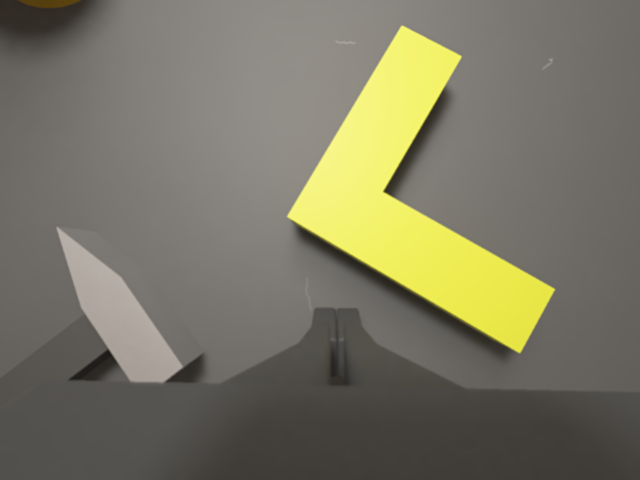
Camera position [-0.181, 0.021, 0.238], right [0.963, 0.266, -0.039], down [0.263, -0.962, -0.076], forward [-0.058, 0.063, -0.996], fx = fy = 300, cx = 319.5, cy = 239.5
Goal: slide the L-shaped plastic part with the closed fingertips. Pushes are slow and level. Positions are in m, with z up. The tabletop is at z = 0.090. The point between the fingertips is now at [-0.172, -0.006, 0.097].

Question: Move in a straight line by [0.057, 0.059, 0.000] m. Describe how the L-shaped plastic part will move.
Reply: It slides, and turns counterclockwise by about 35° (seen from above).

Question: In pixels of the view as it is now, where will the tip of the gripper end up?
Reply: [488, 232]
